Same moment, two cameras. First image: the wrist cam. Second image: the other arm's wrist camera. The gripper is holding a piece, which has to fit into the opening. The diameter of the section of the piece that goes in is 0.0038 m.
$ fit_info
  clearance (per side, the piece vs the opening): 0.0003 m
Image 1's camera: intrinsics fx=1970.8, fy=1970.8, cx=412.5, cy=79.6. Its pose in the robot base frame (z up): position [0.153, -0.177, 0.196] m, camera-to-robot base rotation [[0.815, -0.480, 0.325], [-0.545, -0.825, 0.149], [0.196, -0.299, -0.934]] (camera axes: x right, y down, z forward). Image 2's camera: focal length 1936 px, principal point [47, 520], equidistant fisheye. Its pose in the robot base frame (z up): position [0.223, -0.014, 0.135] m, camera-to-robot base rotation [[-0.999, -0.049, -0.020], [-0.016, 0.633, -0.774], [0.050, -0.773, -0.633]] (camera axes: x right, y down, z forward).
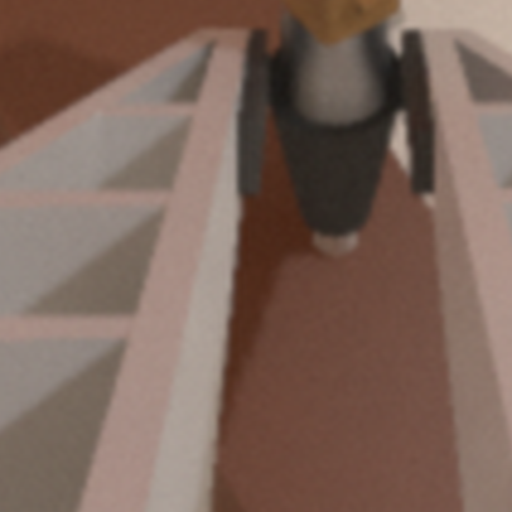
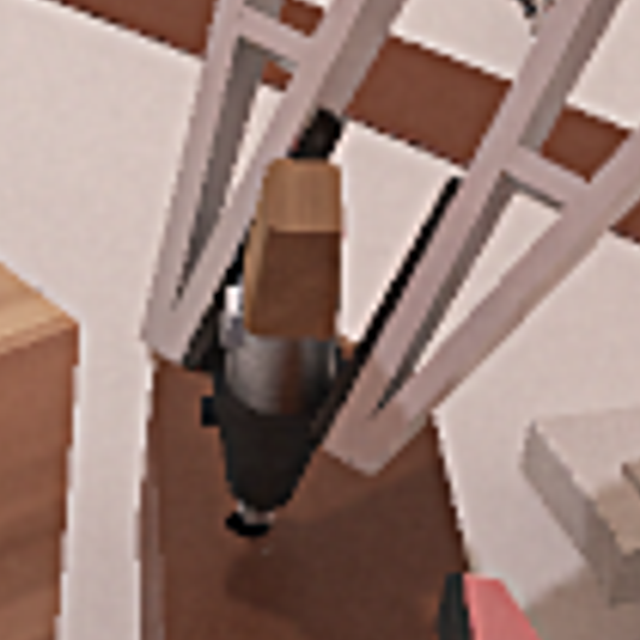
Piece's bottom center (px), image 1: [335, 238]
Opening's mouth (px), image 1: [334, 222]
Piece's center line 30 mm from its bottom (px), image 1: [335, 34]
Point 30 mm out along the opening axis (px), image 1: [394, 135]
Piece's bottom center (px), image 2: [257, 508]
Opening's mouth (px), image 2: [248, 523]
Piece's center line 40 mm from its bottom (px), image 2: [295, 257]
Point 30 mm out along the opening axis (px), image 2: [287, 255]
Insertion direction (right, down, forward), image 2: [-0.05, 0.77, 0.63]
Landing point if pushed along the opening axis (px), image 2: [256, 515]
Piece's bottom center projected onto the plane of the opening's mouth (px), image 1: [334, 240]
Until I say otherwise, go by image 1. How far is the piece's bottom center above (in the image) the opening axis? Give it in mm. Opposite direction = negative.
-2
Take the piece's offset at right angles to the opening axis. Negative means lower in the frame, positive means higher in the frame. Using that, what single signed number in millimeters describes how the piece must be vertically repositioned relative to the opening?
+2 mm
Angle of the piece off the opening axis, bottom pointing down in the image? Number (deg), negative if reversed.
20
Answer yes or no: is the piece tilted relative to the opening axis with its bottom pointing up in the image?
No
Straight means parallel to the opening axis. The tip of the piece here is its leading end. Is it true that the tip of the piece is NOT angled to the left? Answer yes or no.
yes
